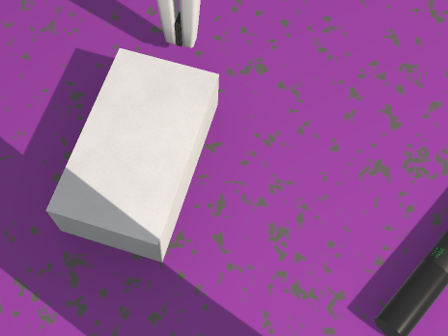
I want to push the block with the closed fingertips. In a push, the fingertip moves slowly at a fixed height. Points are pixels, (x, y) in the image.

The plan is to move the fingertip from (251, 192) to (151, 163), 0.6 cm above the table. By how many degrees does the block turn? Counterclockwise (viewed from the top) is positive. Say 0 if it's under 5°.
0
